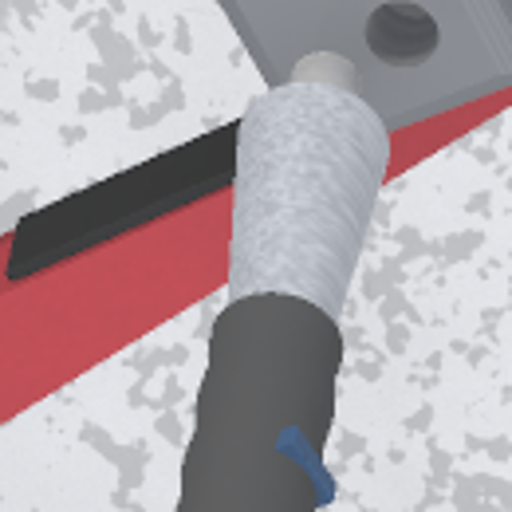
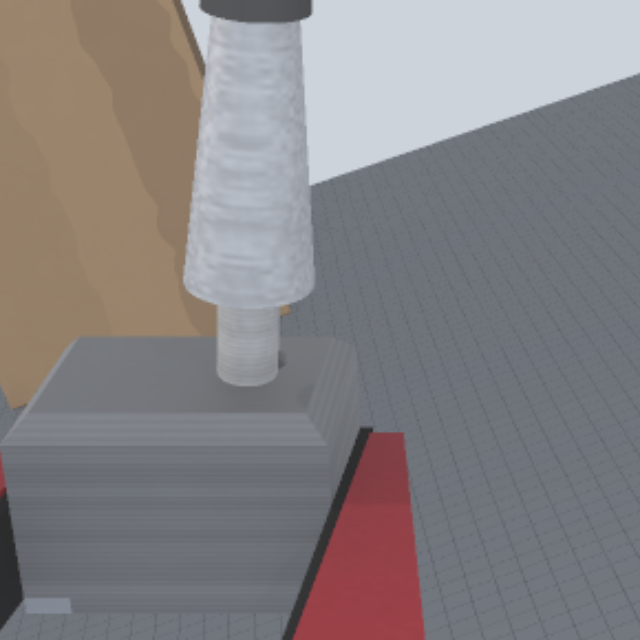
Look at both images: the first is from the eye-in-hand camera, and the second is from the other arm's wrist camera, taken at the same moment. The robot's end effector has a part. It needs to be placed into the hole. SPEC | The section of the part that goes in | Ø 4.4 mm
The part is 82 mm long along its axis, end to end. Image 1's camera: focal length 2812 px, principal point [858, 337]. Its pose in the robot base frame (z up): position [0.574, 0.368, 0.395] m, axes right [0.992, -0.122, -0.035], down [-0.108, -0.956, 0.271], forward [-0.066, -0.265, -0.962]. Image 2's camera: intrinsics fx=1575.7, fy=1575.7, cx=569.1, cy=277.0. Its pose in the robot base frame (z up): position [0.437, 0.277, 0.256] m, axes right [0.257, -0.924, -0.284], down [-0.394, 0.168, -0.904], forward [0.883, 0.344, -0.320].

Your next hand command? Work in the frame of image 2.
Swing the part's tail end 6 degrees left, pivoting on its tip. Shift the part 0.8 mm right and 5.3 mm away from the camera. Then slide it straight in.
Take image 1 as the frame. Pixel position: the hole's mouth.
[402, 34]
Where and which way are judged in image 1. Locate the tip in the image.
[326, 79]
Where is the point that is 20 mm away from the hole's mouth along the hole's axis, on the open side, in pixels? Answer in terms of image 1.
[361, 188]
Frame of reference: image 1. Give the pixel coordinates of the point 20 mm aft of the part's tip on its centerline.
[291, 267]
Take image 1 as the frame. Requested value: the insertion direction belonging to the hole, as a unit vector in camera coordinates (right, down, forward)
[-0.02, -0.53, 0.85]
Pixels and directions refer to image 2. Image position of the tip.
[247, 373]
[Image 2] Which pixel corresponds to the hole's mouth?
[257, 360]
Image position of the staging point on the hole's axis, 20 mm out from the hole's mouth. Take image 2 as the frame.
[236, 110]
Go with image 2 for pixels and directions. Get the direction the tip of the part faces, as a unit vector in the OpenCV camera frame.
[-0.10, 0.91, 0.40]
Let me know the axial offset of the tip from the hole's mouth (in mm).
1.6
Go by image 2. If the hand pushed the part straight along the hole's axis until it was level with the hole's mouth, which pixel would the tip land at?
[249, 392]
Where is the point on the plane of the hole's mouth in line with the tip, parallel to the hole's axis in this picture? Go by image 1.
[329, 68]
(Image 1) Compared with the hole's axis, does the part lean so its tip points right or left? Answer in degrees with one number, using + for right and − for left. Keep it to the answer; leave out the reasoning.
-3
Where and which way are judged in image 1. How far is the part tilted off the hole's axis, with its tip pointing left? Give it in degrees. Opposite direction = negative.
3
